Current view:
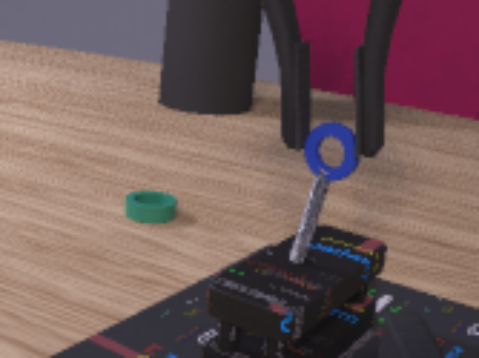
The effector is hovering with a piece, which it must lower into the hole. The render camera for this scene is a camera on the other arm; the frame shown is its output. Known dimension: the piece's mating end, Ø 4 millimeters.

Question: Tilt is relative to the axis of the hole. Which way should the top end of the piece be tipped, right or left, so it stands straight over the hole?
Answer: It should be tipped left.

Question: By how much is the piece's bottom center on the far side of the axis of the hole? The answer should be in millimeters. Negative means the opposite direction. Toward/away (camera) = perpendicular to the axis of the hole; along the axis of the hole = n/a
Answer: -1

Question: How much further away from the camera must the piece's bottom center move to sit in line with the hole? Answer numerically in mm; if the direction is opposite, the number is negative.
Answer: 1

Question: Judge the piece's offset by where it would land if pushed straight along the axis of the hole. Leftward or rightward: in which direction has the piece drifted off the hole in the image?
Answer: Leftward

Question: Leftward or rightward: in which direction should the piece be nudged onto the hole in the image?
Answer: Rightward
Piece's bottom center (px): (296, 259)
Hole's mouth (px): (305, 261)
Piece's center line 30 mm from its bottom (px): (334, 144)
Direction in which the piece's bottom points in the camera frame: [-0.25, 0.91, 0.34]

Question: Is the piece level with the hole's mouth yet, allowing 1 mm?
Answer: Yes
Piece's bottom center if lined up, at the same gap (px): (305, 259)
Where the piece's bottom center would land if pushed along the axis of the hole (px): (296, 261)
